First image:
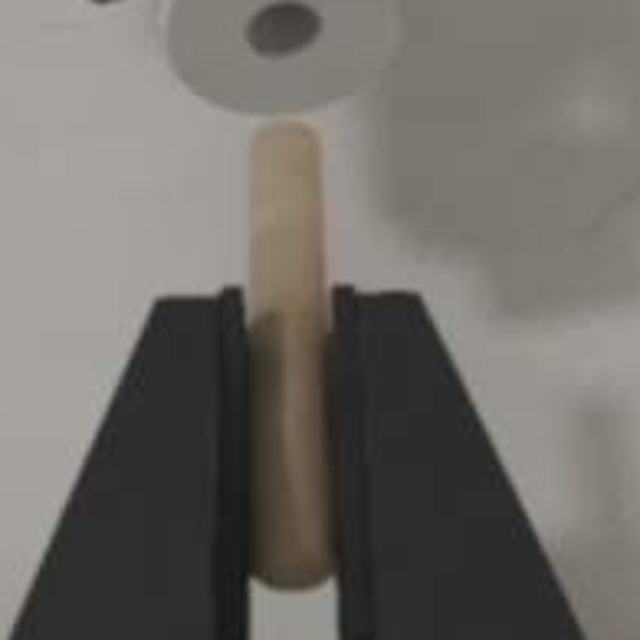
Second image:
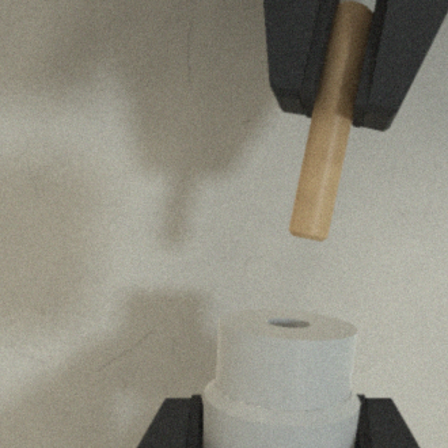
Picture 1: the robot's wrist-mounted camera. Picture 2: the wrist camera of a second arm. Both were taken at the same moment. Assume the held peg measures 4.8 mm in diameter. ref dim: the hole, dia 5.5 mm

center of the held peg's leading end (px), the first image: x=284, y=139
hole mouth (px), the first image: x=284, y=31
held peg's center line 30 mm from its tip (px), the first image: x=293, y=568
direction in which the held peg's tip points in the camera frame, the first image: [-0.02, -0.83, 0.56]
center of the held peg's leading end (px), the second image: x=307, y=238
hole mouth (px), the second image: x=288, y=322
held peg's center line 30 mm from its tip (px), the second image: x=354, y=11
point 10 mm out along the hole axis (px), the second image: x=295, y=242
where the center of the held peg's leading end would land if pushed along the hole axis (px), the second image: x=299, y=323
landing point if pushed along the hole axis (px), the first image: x=265, y=34
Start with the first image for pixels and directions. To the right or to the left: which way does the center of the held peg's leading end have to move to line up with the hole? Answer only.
right
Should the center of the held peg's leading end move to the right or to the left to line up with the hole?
right
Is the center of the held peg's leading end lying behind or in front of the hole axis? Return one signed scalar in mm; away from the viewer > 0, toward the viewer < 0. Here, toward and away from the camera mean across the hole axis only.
0.0
